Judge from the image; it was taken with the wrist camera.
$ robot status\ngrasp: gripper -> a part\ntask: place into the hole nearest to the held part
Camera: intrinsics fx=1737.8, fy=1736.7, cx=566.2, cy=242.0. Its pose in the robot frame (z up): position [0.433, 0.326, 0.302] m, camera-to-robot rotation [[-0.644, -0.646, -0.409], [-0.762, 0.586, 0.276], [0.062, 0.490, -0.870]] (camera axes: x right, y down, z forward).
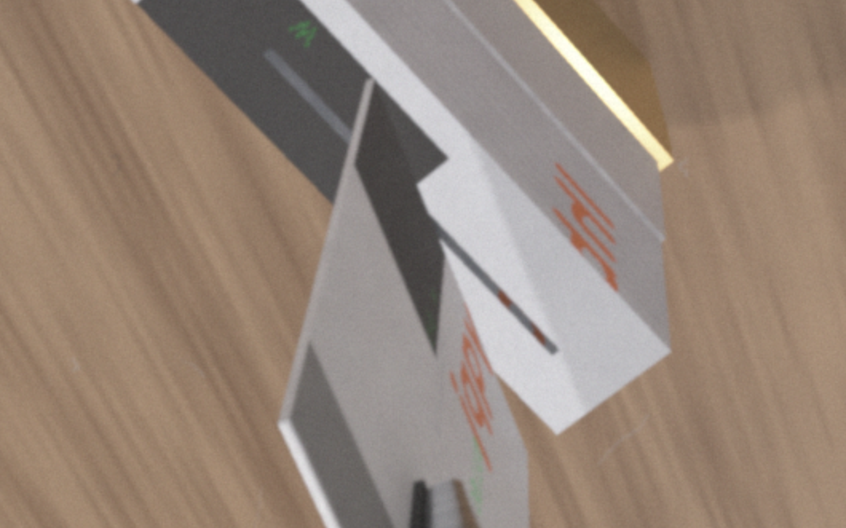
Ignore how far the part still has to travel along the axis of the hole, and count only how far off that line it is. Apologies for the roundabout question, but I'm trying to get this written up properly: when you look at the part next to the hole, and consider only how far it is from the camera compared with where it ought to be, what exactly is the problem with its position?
It's too far from the camera
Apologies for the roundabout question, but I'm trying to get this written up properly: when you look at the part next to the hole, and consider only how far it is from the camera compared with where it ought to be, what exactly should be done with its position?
Move it closer to the camera
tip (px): [450, 274]
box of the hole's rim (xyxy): [268, 53, 555, 351]
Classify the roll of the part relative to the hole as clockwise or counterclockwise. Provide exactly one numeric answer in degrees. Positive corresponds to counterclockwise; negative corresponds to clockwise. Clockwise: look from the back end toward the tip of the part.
-21.1
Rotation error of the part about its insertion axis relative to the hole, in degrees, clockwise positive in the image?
+21.1
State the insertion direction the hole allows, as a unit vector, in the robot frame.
[-0.12, 0.00, -0.99]
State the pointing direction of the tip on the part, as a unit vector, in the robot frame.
[-0.11, 0.06, -0.99]
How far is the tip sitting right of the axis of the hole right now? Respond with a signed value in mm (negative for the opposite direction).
5.8
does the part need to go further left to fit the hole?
yes
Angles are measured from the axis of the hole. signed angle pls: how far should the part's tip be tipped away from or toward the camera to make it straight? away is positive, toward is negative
-2.5°
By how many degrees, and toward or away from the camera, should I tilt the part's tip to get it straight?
2.5 degrees, toward the camera.
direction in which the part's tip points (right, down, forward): [-0.03, -0.38, 0.92]
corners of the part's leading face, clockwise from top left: [371, 90], [378, 88], [524, 443], [517, 445]
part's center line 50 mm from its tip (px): [434, 477]
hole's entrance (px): [417, 207]
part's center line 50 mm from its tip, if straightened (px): [413, 493]
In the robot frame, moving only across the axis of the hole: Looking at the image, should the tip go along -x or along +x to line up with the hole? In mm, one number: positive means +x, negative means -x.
7.4
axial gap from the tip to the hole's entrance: 7.7 mm
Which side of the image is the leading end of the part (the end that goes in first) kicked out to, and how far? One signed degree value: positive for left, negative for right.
2.0°
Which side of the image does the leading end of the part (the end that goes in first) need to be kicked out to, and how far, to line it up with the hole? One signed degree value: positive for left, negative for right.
-2.0°
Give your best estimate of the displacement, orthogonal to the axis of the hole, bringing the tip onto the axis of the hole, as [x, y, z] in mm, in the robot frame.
[7.4, -0.1, -0.9]
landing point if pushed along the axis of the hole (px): [455, 249]
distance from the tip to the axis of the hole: 7.4 mm
